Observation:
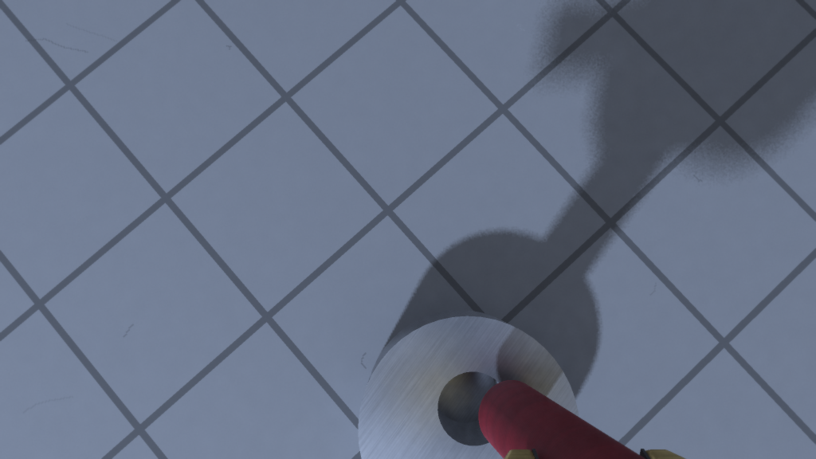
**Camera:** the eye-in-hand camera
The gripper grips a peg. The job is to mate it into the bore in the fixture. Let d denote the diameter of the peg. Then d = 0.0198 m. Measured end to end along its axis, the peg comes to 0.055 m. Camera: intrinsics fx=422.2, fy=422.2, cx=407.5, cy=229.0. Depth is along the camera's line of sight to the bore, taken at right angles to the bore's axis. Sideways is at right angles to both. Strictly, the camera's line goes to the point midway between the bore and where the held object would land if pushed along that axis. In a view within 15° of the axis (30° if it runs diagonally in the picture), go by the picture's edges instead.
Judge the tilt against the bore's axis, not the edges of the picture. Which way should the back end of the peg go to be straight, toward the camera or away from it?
Toward the camera, by 6°.
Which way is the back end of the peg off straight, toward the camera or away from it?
Away from the camera, by 6°.
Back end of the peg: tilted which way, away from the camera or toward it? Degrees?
Away from the camera, 6°
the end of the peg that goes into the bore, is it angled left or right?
left
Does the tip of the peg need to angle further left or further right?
Further right
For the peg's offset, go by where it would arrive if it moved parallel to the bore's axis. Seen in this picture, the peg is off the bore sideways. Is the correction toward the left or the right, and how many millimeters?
Toward the left, 8.6 mm
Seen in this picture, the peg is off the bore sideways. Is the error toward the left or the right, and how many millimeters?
Toward the right, 8.6 mm
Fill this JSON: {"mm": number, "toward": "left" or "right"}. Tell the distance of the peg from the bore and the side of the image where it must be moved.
{"mm": 8.6, "toward": "left"}
